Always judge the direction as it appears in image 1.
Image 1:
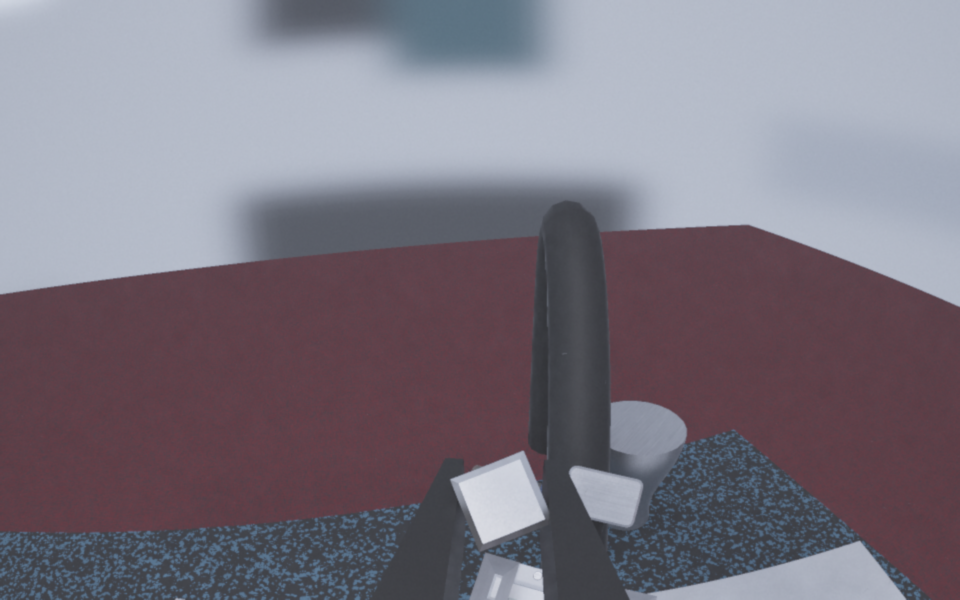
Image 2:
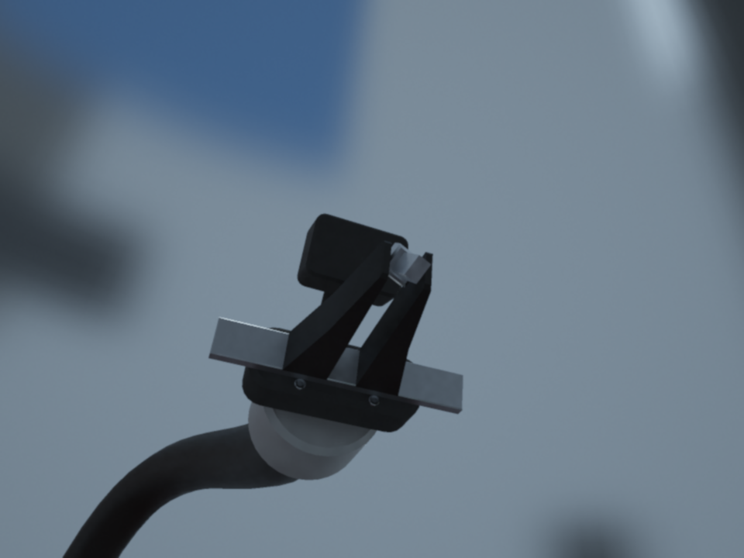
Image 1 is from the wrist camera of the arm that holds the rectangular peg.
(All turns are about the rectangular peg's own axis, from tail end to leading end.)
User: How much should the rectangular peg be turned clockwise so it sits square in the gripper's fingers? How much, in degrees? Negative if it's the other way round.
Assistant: 23

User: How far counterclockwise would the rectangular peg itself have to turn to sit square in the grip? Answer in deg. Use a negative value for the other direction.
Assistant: -23
